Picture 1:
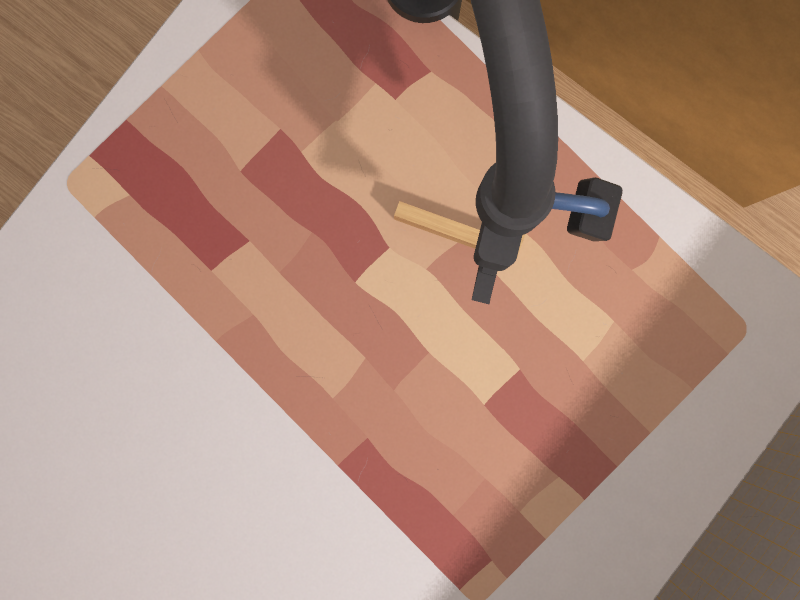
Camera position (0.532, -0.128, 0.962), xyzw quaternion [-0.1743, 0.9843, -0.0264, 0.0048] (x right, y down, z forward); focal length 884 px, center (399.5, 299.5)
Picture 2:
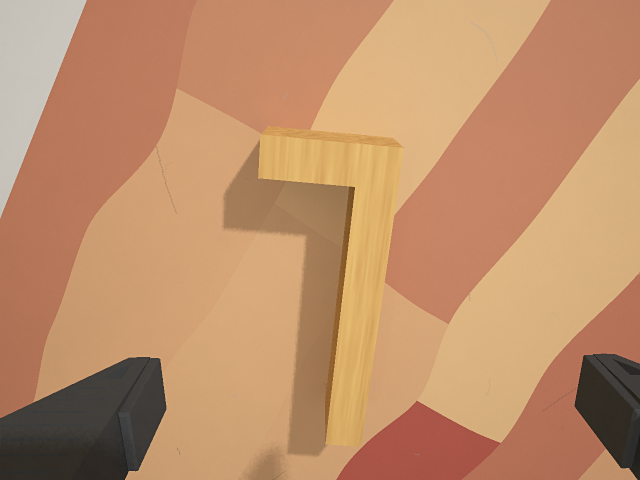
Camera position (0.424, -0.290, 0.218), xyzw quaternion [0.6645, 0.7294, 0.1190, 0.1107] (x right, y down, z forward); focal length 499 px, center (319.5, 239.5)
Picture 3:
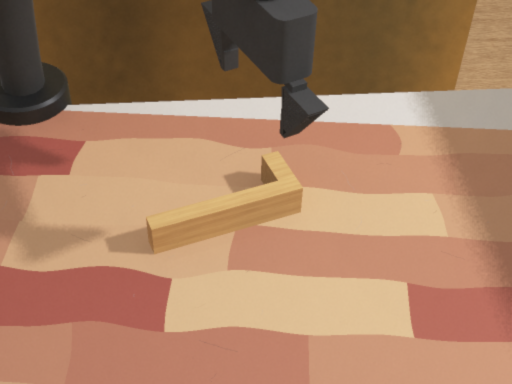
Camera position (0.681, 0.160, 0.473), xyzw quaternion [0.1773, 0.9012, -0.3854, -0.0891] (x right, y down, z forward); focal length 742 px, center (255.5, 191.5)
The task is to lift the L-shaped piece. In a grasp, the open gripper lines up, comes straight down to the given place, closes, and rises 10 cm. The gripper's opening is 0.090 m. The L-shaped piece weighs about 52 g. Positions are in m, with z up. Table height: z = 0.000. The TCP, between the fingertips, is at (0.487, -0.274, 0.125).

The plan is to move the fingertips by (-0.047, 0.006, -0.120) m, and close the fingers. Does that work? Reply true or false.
false
